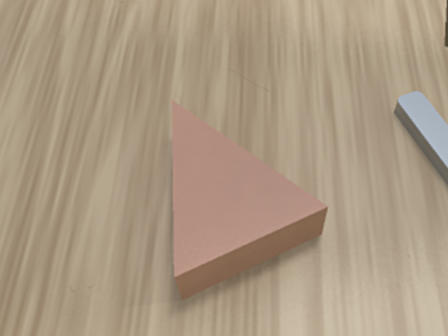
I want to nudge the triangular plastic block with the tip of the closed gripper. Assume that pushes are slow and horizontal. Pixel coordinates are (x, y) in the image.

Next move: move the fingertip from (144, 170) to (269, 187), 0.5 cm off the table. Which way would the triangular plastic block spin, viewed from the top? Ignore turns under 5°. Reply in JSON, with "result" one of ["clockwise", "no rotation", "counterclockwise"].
{"result": "clockwise"}
